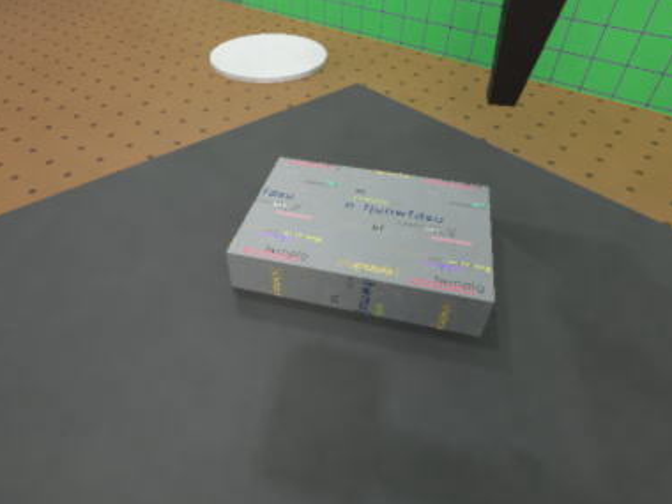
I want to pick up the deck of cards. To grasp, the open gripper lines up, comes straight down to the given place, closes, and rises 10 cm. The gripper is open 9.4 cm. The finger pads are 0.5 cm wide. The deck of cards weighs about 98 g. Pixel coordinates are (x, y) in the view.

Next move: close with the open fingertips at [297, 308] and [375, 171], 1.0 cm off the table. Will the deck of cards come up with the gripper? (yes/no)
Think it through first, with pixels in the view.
Way in: clear.
The fingers overlap it by 0.9 cm from their tips.
Width at the pads: 6.8 cm
Once gripped, the pads press on it about 10° from head-on.
Weight: about 98 g
Center of mass: [365, 234], 1.0 cm horizontally from the middle of where it's gripped
The pads can hold that.
Answer: yes
